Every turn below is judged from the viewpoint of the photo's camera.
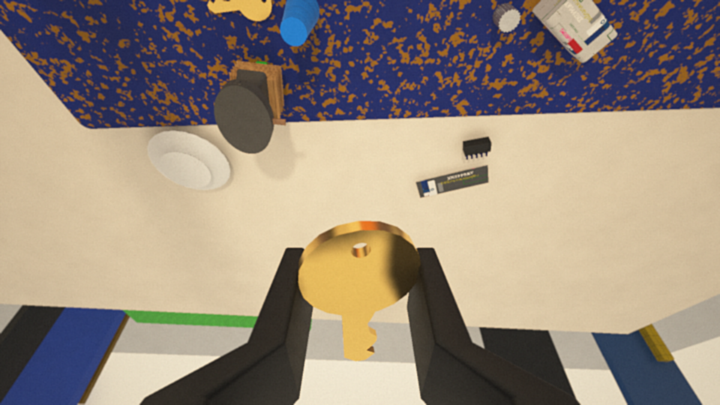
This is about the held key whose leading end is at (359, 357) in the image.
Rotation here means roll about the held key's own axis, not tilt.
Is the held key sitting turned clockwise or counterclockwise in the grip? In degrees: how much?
9° counterclockwise
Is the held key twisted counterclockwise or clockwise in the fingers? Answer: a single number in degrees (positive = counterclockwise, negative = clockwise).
9
